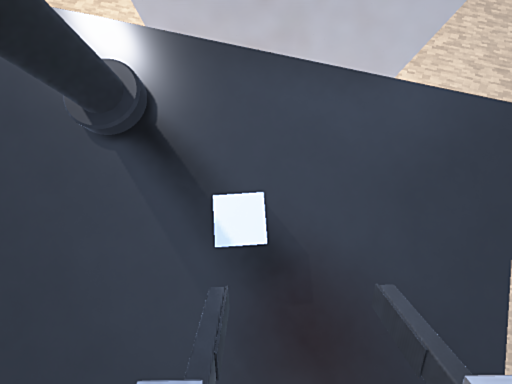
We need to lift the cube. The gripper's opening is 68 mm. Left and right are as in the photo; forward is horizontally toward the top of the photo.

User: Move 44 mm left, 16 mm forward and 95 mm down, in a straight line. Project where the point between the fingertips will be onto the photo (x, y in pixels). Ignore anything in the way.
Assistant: [230, 244]

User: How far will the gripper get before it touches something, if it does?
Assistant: All the way

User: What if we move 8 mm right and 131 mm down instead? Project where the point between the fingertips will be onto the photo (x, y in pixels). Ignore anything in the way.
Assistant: [283, 257]

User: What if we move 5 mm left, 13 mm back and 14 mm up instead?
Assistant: [296, 340]
